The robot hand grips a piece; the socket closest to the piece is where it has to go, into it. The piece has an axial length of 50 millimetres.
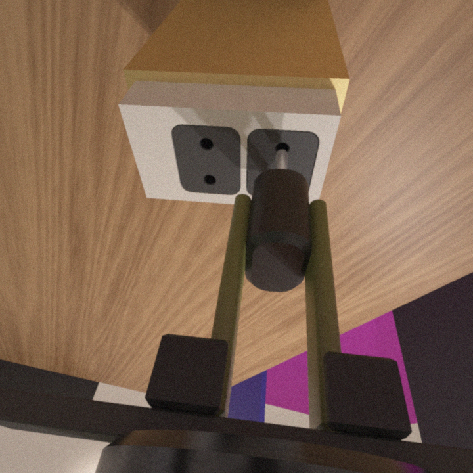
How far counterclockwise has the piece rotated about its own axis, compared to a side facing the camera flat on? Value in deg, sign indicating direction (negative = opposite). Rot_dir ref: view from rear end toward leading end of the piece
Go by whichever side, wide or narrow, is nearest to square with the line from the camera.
-4
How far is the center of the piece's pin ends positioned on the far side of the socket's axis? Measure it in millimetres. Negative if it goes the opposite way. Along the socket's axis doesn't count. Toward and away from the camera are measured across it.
0
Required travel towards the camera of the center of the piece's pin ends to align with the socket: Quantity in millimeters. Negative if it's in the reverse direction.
0
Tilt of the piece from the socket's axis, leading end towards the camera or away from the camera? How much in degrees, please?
0 degrees
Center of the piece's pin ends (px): (279, 172)
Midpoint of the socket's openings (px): (279, 167)
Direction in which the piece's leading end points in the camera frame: [0.11, -0.76, 0.64]
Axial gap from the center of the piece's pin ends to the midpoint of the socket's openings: 3 mm
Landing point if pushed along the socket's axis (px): (279, 168)
